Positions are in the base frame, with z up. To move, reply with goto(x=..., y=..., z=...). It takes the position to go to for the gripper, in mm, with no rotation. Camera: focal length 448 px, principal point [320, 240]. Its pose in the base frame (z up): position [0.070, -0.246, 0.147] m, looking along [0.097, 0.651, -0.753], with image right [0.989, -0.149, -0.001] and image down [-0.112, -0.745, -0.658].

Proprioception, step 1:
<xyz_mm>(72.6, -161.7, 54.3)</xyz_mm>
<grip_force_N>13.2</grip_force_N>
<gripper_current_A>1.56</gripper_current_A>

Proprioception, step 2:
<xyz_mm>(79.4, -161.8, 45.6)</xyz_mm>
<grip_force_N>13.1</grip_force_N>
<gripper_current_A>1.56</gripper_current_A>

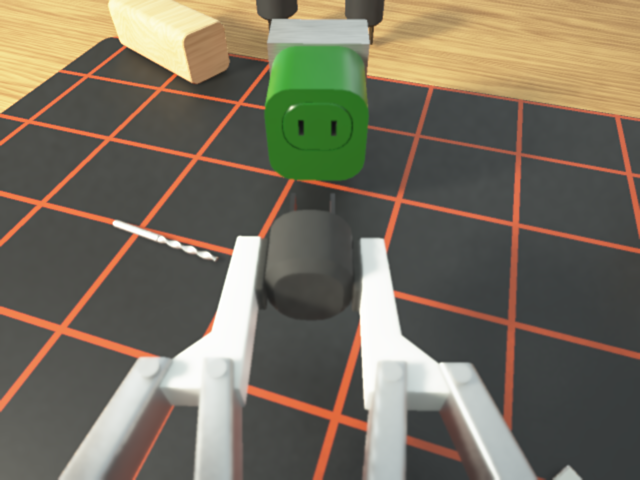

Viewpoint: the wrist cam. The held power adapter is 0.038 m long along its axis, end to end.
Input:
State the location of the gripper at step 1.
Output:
(72.6, -161.7, 54.3)
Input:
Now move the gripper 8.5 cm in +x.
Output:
goto(x=164.4, y=-161.8, z=45.6)
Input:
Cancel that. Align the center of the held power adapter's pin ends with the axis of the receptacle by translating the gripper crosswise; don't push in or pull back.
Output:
goto(x=79.8, y=-161.9, z=45.0)
